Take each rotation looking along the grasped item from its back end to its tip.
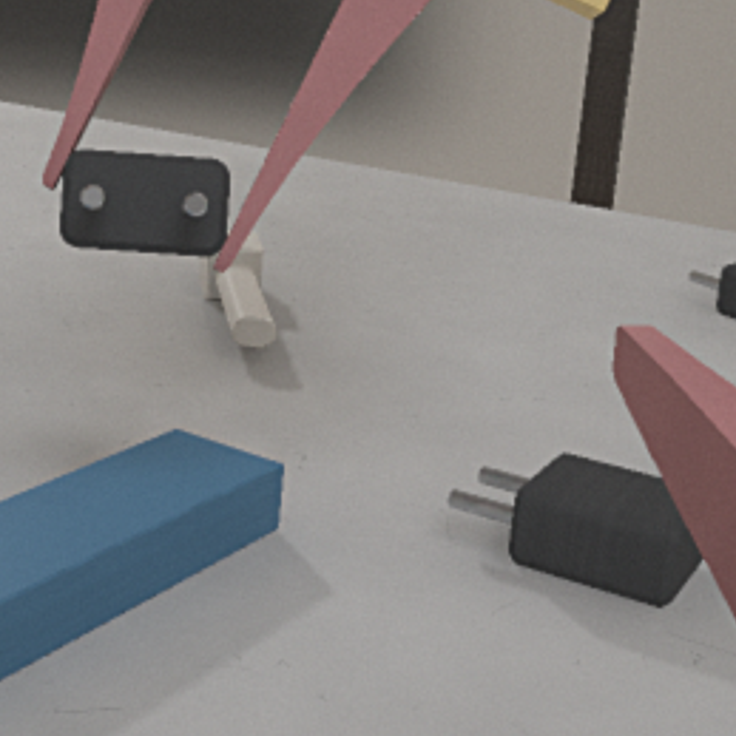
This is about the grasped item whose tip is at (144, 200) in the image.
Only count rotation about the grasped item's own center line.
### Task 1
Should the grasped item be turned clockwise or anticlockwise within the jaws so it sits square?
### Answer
anticlockwise
